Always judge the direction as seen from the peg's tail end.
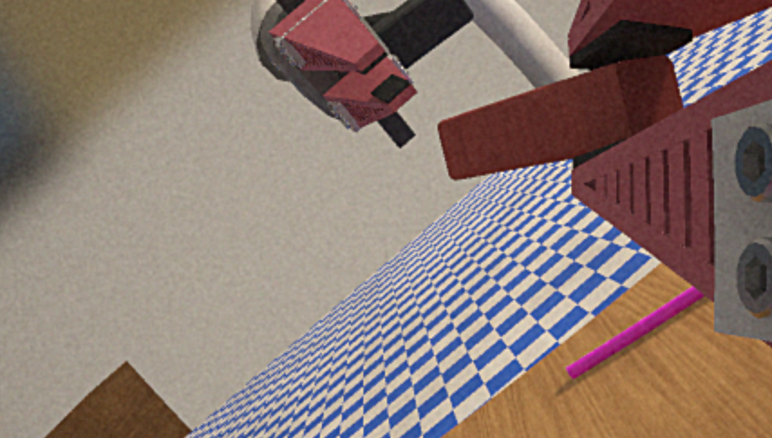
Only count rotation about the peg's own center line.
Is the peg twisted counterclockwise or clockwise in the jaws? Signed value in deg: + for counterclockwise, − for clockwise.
15.6
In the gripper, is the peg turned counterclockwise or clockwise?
Counterclockwise
